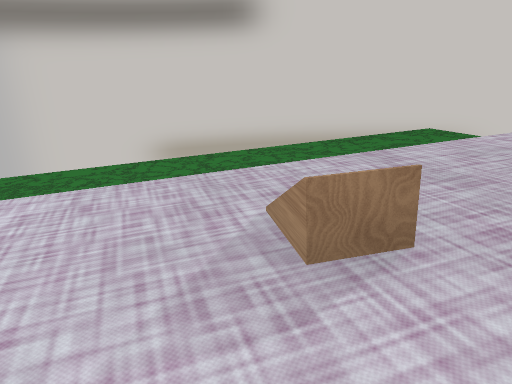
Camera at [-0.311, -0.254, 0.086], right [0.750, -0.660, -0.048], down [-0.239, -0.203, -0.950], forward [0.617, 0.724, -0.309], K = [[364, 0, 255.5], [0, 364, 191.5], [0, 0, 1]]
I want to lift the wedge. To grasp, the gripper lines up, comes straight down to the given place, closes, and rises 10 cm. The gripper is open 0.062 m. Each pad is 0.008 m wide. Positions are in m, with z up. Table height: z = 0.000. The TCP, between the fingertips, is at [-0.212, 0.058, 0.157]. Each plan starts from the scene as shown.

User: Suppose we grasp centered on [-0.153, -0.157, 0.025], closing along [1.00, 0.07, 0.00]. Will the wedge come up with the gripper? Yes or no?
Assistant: No

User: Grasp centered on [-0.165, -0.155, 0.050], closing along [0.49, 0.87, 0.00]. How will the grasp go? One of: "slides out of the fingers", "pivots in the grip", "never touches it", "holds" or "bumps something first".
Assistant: never touches it
